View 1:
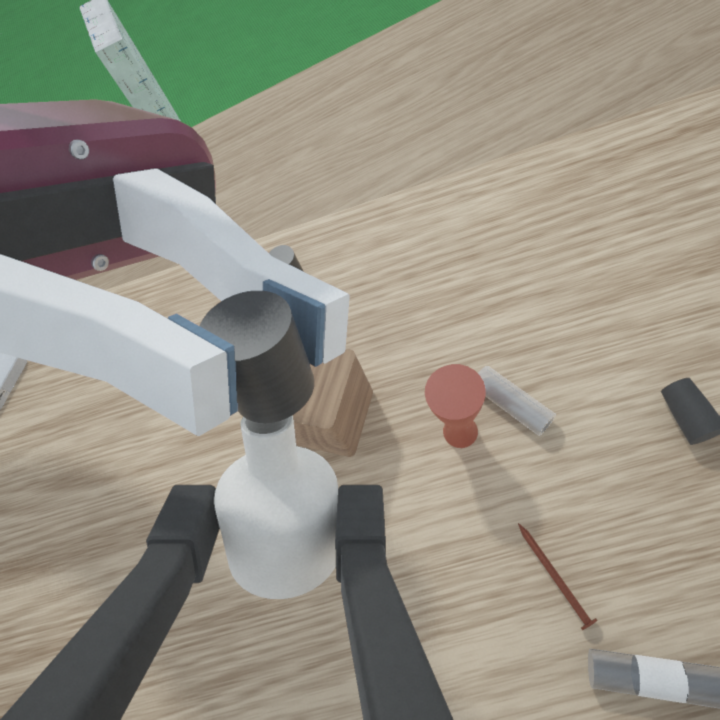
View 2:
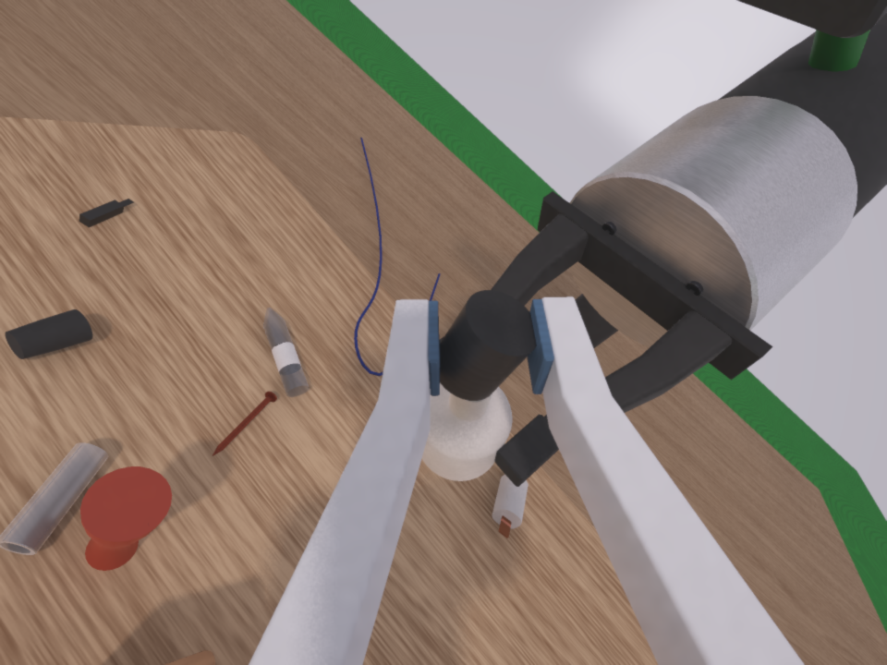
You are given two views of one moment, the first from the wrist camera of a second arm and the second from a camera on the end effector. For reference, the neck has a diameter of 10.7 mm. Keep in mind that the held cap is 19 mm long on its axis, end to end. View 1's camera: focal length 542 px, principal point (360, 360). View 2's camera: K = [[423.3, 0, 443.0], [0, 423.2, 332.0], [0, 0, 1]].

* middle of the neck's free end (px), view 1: (266, 419)
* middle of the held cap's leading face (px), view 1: (274, 388)
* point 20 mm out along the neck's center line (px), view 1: (254, 336)
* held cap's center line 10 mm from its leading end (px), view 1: (259, 357)
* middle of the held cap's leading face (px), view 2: (465, 369)
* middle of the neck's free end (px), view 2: (473, 382)
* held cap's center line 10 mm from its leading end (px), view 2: (483, 346)
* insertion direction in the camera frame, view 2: [-0.06, 0.55, 0.83]
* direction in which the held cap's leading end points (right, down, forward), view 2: [-0.37, 0.58, 0.73]
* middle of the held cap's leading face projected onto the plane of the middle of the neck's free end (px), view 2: (462, 381)
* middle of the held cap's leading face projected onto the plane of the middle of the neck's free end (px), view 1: (277, 413)
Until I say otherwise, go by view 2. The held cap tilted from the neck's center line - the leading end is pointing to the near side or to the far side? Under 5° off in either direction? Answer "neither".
near side
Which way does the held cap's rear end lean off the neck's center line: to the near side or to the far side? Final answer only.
far side
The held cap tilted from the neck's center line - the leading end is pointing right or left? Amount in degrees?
left, 16°
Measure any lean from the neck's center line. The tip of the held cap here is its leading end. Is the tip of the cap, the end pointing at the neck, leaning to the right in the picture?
No
